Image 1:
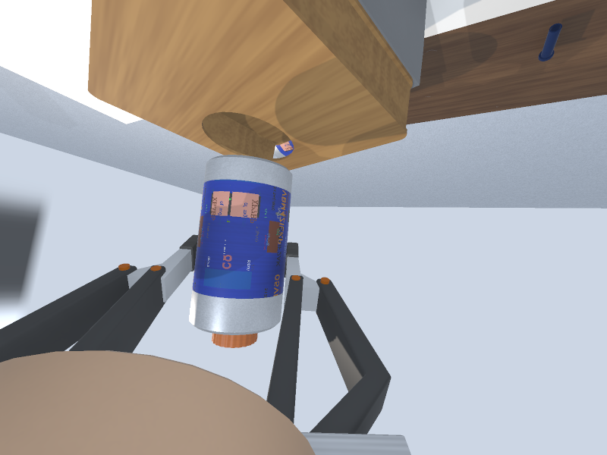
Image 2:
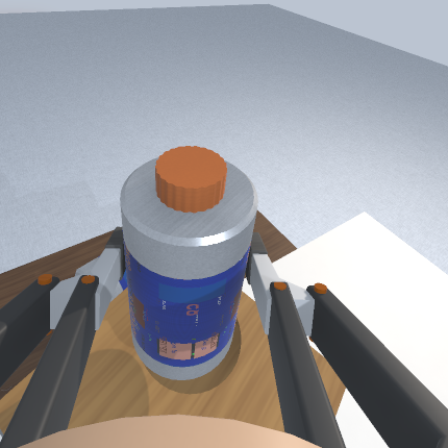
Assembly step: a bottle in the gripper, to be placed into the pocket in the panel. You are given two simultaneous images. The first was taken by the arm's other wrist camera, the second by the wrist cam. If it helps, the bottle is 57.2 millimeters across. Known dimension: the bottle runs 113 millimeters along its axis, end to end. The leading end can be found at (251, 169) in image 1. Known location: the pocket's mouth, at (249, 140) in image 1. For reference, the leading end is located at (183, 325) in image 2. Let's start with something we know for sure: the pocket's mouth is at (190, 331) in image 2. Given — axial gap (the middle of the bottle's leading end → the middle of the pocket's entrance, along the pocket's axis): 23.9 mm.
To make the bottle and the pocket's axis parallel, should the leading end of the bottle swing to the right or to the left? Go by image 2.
left
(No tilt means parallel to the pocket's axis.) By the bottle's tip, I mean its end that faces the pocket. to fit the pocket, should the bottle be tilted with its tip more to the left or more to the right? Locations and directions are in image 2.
left
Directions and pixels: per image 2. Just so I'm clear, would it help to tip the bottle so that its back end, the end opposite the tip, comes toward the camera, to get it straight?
Yes
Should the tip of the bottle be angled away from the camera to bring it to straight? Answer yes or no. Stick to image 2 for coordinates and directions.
yes
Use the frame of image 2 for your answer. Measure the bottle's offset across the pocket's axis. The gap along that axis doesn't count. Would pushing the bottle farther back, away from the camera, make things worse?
No
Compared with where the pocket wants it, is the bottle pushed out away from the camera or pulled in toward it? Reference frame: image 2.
Pulled in
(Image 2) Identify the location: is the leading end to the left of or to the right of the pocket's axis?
left
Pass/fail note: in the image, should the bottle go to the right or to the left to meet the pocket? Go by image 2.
To the right
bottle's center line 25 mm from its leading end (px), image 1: (247, 205)
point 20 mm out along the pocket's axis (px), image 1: (243, 166)
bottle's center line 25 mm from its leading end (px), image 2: (184, 298)
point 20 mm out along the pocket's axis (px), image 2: (194, 315)
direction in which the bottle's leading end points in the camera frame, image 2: [-0.07, 0.85, 0.52]
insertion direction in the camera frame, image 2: [-0.17, 0.81, 0.57]
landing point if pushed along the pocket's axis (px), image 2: (178, 344)
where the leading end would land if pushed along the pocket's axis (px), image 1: (257, 137)
